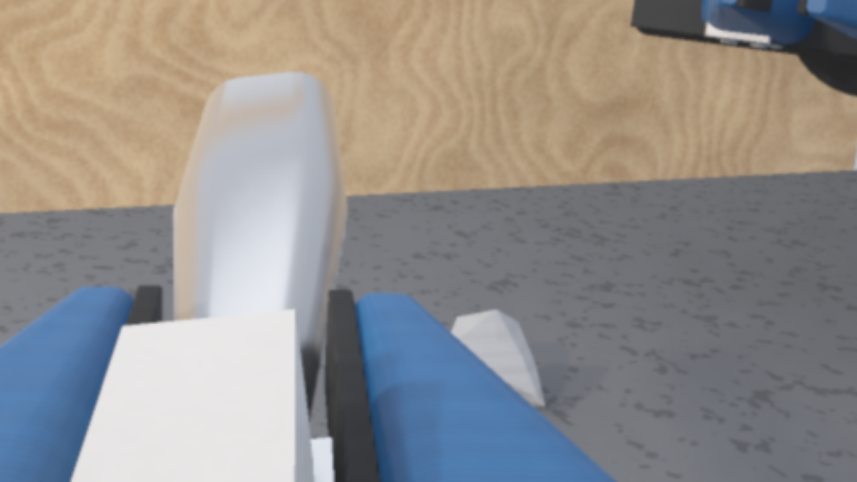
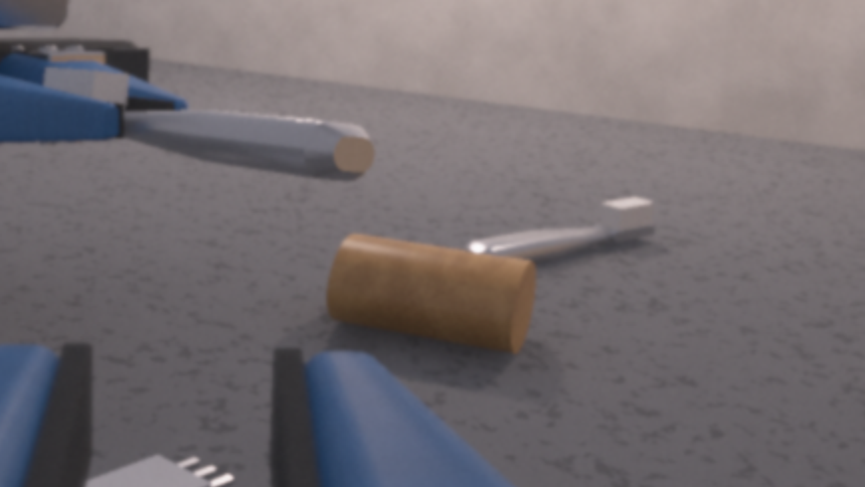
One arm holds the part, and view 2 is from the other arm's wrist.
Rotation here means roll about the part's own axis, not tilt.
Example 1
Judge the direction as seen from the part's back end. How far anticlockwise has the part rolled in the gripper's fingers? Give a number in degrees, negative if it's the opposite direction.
8
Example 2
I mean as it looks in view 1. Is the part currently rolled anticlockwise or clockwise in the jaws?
Anticlockwise
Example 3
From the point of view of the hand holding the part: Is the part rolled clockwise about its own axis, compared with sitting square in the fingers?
No
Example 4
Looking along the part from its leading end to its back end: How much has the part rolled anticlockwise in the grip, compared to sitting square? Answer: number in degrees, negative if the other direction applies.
-8
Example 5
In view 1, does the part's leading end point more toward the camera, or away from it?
Away
